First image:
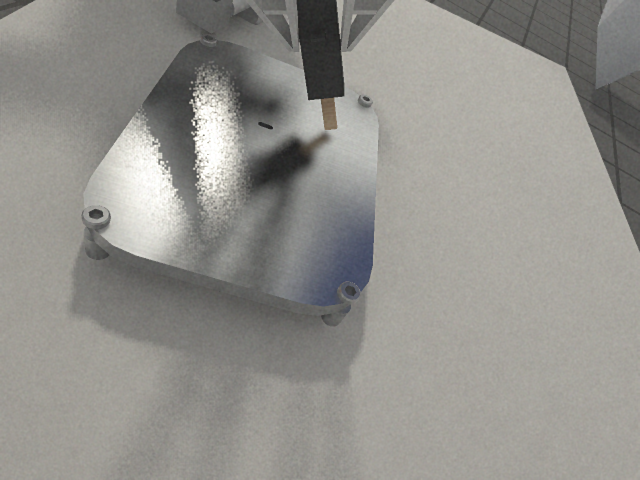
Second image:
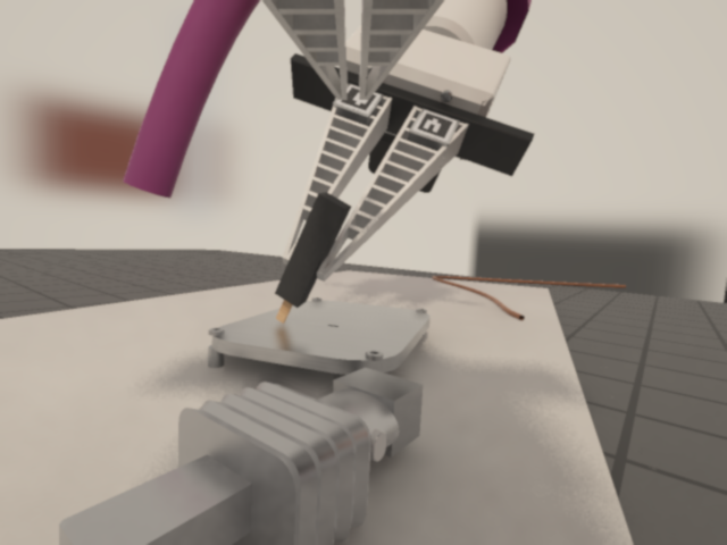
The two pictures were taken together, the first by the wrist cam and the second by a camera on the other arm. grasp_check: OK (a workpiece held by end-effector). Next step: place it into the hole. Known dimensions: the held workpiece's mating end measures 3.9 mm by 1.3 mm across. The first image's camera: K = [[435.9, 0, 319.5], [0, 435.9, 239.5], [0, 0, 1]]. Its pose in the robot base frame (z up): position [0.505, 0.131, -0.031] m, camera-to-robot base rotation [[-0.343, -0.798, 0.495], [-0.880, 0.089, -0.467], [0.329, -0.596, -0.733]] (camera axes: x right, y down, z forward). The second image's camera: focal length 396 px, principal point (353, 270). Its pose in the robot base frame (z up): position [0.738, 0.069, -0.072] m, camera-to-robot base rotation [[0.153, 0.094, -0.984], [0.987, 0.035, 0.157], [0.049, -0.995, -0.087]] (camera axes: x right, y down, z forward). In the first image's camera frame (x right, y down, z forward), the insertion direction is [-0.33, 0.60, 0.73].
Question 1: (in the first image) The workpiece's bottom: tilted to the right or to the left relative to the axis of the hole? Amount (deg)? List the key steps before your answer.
Bottom at (331, 128)
30 mm back along its center line: (317, 16)
If it were straight, that would be at (374, 31)
The difference has a component of 57.9 px to the left
At about 4.11 px/mm, that's 57.9 / 4.11 = 14.1 mm
Its rear end leans asin(14.1 / 30) = 28° that way, so its bottom points to the right
So: right, 28°

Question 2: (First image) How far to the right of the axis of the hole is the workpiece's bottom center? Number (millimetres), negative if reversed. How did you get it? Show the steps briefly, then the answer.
Bottom at (331, 128), hole at (265, 125)
Gap along the axis ≈ 1.3 mm
Pushed straight in, it lands at (329, 132)
Its miss has a component of 62.1 px to the right
Scale that way ≈ 3.54 px/mm
Offset = 62.1 / 3.54 = 17.5 mm
So: 17.5

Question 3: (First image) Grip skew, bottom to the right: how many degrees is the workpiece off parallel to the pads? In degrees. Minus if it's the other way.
7

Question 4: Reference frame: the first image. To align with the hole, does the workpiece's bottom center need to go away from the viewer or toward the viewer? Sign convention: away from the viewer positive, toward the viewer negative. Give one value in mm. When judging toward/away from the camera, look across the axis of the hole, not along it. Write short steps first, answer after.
The first image: bottom at (331, 128), hole at (265, 125)
The second image: bottom at (280, 320), hole at (333, 325)
Let g be the gap along the axis, d the offset away from the first image's camera, and s the offset to the right in the first image
s ≈ 17.5 mm
In the first image it looks 5.3 mm out along the axis: 0.81 g + 0.59 d - 0.05 s = 5.3
In the second image it looks 1.2 mm out along the axis: 0.97 g - 0.2 d + 0.1 s = 1.2
Solving: g = 1.2 mm, d = 8.8 mm
So: -8.8

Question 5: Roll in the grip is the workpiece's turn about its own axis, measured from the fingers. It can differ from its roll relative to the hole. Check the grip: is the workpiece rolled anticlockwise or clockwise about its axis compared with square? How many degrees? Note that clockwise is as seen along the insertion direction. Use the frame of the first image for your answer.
Unclear from this view: somewhere between 25° clockwise and 3° anticlockwise. I'd look again from closer, or from another side.

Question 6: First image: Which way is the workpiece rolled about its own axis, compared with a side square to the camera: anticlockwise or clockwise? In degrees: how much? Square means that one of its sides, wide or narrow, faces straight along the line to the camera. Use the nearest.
Unclear from this view: somewhere between 17° clockwise and 11° anticlockwise. I'd look again from closer, or from another side.

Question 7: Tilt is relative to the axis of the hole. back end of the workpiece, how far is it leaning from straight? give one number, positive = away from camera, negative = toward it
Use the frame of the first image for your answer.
+8°

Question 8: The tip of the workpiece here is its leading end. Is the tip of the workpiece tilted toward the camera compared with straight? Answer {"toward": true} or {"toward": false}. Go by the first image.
{"toward": true}
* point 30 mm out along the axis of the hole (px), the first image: (297, 20)
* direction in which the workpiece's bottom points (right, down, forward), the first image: [0.13, 0.77, 0.62]
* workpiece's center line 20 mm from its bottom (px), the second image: (300, 275)
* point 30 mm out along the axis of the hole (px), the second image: (336, 245)
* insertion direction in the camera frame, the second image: [-0.05, 0.99, 0.09]
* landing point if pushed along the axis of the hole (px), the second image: (279, 323)
